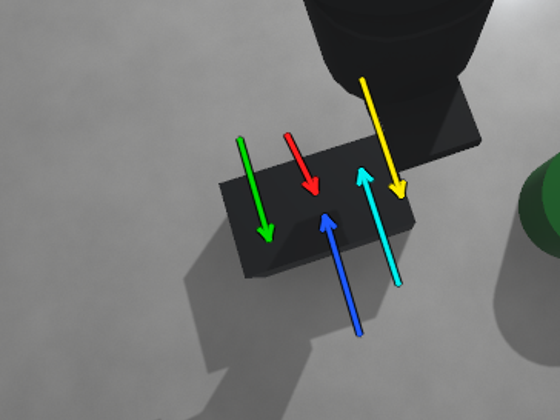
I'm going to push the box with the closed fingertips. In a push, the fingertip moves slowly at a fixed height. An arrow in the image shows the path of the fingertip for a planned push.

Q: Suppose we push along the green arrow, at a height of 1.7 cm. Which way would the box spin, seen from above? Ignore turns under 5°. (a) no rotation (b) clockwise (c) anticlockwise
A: c

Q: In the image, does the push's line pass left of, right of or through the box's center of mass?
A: Left of it

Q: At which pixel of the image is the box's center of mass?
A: [321, 208]

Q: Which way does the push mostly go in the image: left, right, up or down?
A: down
